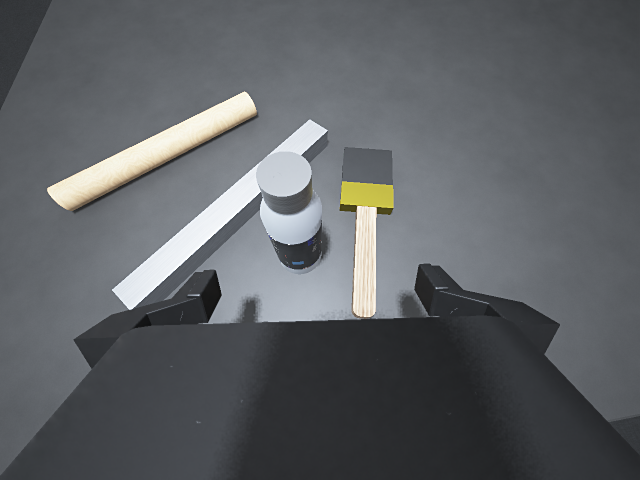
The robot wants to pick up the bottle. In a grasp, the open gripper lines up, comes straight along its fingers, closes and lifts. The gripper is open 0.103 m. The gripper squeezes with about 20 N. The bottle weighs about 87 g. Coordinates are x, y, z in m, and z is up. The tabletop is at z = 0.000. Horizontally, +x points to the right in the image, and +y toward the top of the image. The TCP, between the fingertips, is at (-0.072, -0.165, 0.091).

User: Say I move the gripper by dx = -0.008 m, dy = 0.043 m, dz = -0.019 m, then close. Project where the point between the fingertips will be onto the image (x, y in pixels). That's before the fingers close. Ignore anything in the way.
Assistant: (305, 223)

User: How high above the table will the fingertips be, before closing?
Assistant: 0.073 m

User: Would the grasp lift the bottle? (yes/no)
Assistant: yes

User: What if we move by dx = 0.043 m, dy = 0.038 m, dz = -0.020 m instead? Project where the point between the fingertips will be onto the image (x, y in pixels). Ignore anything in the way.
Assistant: (384, 229)

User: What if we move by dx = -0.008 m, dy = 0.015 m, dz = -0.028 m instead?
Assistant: (306, 267)
